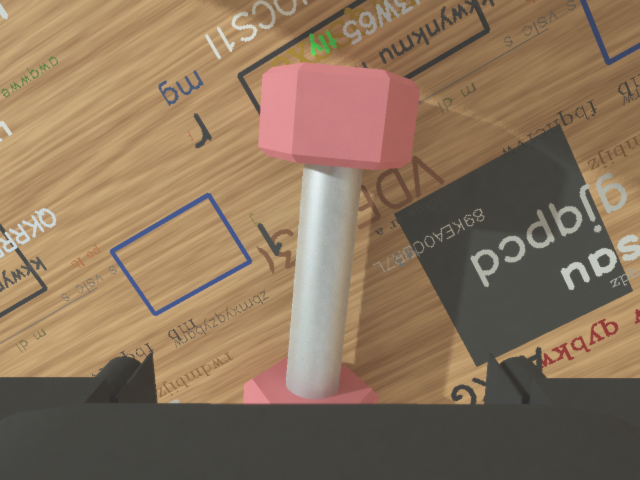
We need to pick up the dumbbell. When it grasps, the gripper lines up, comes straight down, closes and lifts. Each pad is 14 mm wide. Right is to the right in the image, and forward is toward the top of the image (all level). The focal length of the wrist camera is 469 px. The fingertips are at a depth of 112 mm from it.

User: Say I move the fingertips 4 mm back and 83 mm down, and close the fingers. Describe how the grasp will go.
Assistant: It slips out of the fingers as they lift.
